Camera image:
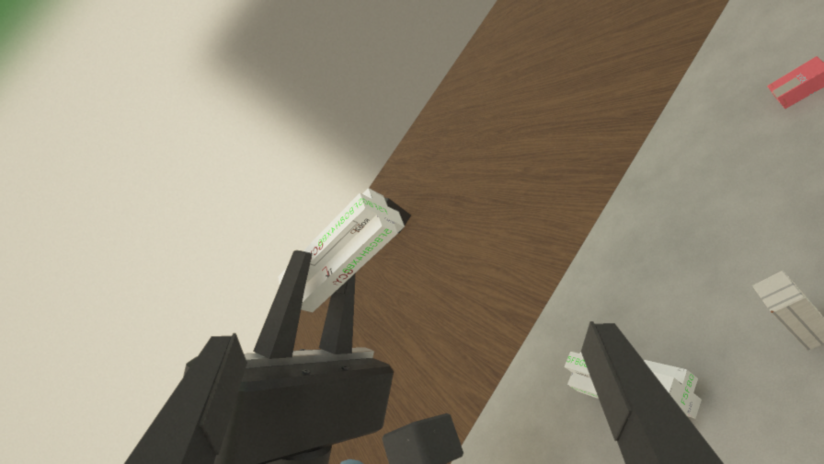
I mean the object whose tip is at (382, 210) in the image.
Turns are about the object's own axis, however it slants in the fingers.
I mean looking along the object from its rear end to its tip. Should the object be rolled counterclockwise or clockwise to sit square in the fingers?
clockwise
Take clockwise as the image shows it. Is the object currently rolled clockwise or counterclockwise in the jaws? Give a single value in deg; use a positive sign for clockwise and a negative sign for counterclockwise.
12
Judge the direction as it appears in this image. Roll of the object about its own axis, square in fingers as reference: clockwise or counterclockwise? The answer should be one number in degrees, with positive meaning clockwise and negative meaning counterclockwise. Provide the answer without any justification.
12
